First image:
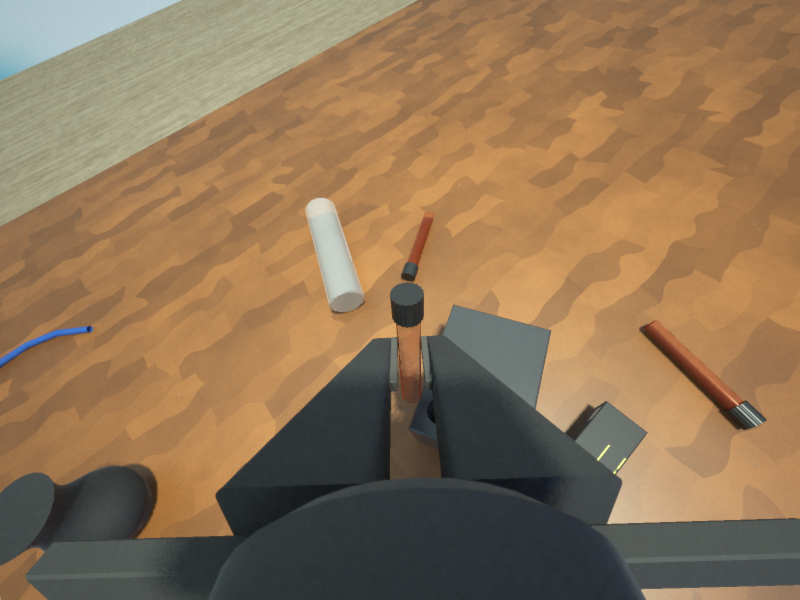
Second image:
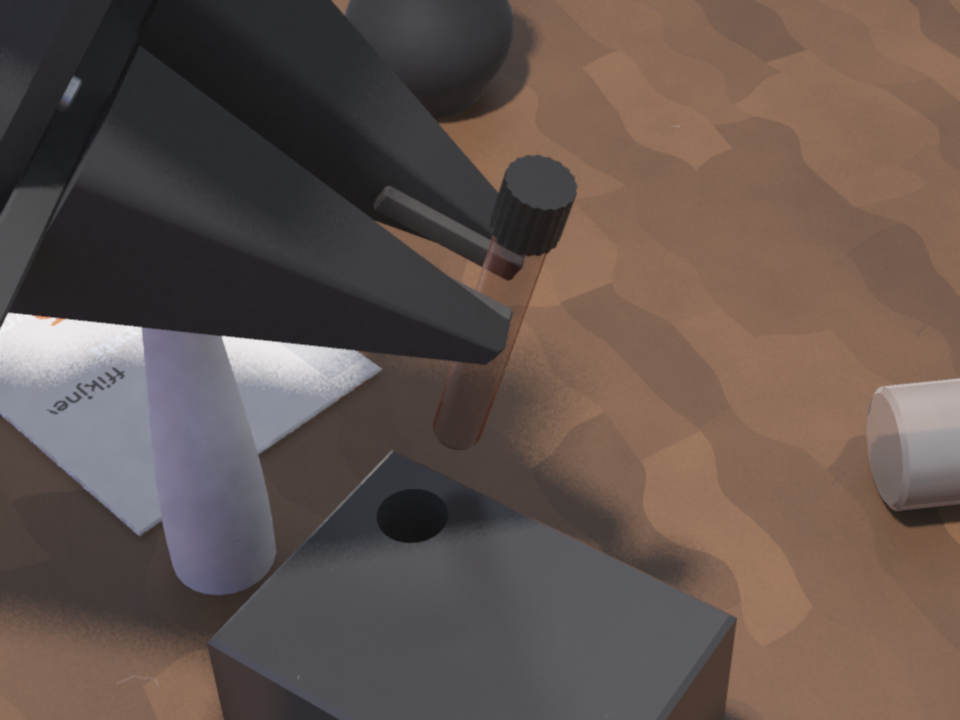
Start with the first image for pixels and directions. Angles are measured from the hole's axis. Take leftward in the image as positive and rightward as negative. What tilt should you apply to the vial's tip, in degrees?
-6°
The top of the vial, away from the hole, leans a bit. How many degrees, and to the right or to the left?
6° to the right
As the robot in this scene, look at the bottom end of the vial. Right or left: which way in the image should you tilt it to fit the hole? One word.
right
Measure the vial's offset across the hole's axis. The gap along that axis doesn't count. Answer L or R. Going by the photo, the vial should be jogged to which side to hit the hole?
R
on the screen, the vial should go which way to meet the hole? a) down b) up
a
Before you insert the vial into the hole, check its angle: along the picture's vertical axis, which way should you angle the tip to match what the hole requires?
Up
